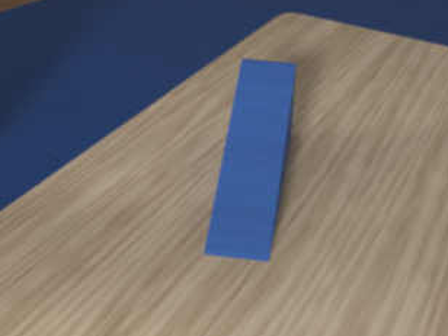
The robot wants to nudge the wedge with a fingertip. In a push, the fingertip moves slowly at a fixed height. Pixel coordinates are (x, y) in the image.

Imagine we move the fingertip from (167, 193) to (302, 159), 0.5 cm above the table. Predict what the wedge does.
It slides, and turns counterclockwise by about 50° (seen from above).
